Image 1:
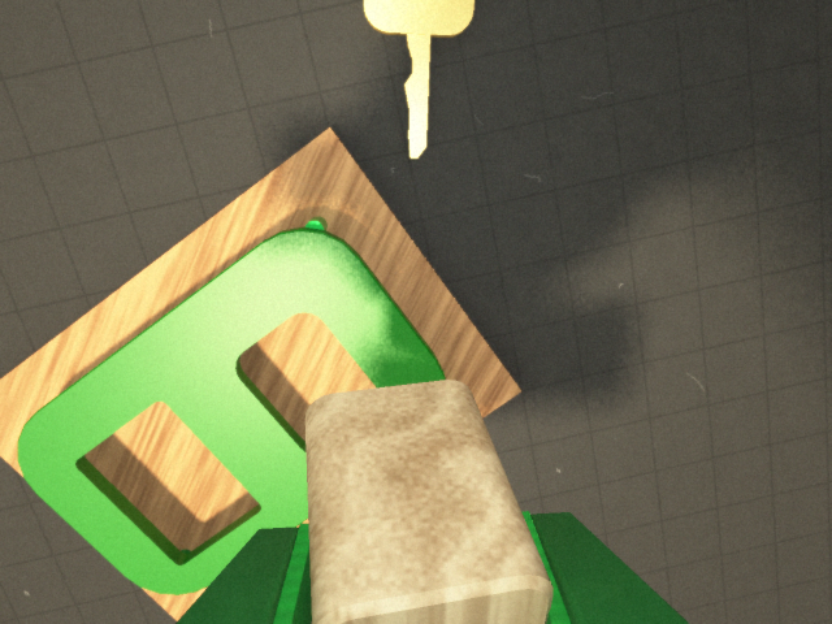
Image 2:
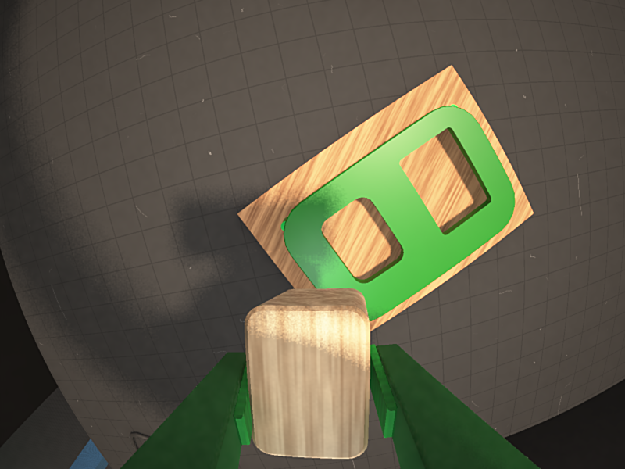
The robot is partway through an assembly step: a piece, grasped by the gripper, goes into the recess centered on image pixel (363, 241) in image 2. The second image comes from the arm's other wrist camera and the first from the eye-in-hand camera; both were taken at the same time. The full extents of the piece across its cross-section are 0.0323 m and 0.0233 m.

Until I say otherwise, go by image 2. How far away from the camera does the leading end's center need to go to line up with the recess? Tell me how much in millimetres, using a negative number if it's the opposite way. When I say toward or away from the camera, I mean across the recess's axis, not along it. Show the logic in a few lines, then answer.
Image 2: leading end at x=323, y=346, recess at x=363, y=241
Image 1: leading end at x=392, y=468, recess at x=311, y=386
Let g be the gap along the axis, d the offset away from image 2's camera, and s the offset to the right in image 2
s ≈ -22.0 mm
In image 2 it looks 20.0 mm out along the axis: 0.28 g + 0.93 d + 0.25 s = 20.0
In image 1 it looks 8.9 mm out along the axis: 0.39 g - 0.79 d + 0.48 s = 8.9
Solving: g = 65.5 mm, d = 7.7 mm
Answer: -7.7
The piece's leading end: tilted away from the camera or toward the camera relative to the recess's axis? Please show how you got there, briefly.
If it were straight, the piece would be seen about 32° from end-on
It's seen about 16° from end-on
Its back end leans 32 - 16 = 16° toward the camera, so its leading end points away from the camera
Answer: away
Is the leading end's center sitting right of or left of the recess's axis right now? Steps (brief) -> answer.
Leading end at x=323, y=346, recess at x=363, y=241
Gap along the axis ≈ 65.6 mm
Pushed straight in, it lands at x=320, y=269
Its miss has a component of 48.9 px left
Scale that way ≈ 2.22 px/mm
Offset = 48.9 / 2.22 = 22.0 mm
Answer: left
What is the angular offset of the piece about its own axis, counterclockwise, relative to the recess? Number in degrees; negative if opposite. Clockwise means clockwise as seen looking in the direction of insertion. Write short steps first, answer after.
Across its leading end, its midline runs from x=284, y=345 to x=362, y=345
Matched to the recess, that would run from x=291, y=365 to x=355, y=325
So it's rolled about 33° clockwise
Answer: -33
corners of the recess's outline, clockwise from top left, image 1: x=226, y=364, x=308, y=303, x=392, y=407, x=313, y=462
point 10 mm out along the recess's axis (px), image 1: x=306, y=402
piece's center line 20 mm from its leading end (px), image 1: x=416, y=589
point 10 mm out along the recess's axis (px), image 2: x=366, y=247
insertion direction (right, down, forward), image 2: [0.01, -0.22, 0.98]
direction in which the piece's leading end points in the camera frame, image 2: [0.13, 0.06, 0.99]
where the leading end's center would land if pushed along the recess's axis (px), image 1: x=384, y=336
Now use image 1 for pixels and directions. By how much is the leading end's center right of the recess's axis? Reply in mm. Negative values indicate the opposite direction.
17.1
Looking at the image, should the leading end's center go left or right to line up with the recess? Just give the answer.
left
